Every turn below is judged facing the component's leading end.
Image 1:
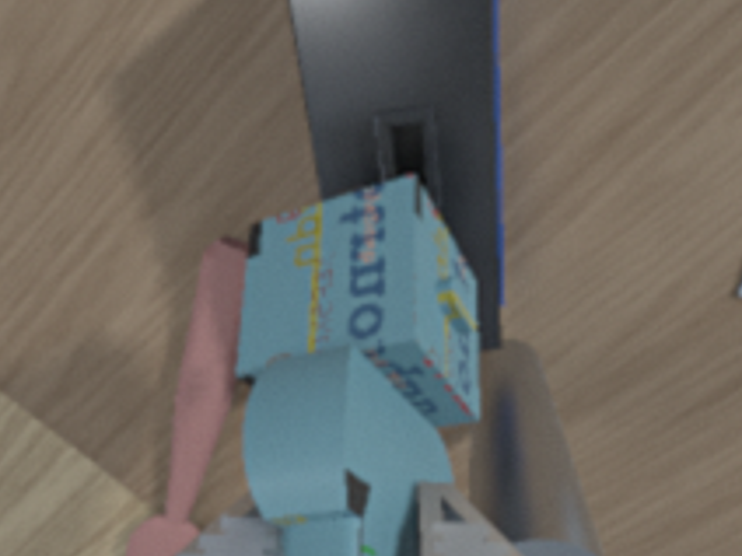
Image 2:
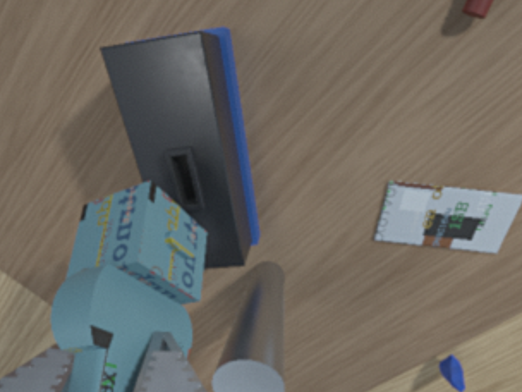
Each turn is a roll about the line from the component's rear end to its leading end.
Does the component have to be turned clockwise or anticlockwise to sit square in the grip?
anticlockwise
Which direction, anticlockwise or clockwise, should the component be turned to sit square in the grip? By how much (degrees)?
anticlockwise, 27 degrees
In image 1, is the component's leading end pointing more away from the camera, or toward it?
away
